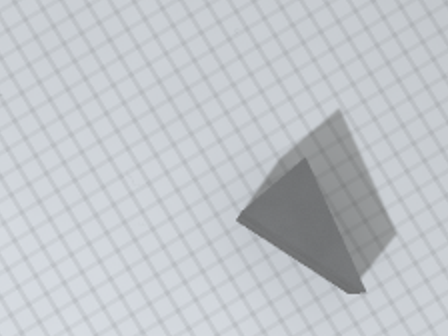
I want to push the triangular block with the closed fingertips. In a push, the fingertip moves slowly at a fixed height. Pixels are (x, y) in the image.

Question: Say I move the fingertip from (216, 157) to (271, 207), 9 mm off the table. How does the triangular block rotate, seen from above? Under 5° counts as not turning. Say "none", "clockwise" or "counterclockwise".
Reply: none
